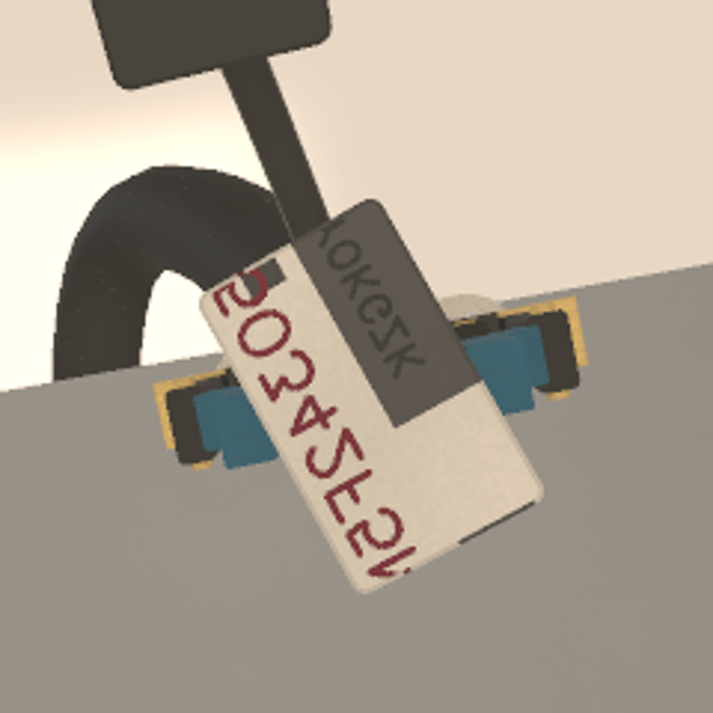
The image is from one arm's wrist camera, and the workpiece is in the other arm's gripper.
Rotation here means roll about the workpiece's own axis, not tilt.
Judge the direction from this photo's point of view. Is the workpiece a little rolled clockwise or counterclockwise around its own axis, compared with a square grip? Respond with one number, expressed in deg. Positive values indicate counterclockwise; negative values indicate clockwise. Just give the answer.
+18

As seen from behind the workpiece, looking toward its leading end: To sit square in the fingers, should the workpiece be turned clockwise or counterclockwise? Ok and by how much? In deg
18 degrees counterclockwise

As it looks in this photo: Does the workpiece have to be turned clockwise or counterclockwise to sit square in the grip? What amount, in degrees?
18 degrees clockwise

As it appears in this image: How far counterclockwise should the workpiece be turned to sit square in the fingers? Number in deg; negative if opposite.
-18
